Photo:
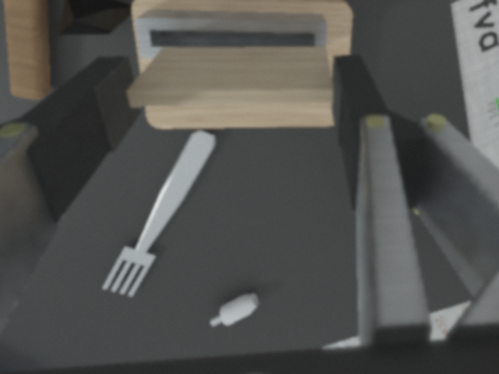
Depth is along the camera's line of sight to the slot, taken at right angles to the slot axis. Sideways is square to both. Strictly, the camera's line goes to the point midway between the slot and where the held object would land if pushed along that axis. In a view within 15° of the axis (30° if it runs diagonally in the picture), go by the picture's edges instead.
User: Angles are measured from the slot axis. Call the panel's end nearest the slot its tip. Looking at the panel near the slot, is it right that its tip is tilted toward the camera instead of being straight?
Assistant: Yes
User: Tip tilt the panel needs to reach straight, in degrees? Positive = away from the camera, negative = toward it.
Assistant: +4°
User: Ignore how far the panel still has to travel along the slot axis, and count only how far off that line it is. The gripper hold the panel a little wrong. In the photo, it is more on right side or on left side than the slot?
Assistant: Right side
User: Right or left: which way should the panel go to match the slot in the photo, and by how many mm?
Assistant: Left, 6.1 mm
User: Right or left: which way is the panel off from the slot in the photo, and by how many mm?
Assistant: Right, 6.1 mm
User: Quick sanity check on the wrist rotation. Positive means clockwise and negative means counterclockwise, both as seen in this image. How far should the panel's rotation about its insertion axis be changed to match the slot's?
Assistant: 2°
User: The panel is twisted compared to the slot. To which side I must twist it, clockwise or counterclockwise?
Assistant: Clockwise
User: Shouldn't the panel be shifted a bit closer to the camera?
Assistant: Yes
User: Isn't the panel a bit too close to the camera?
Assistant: No
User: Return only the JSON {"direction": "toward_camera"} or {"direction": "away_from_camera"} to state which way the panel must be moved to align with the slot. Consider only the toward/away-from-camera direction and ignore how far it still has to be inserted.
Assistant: {"direction": "toward_camera"}
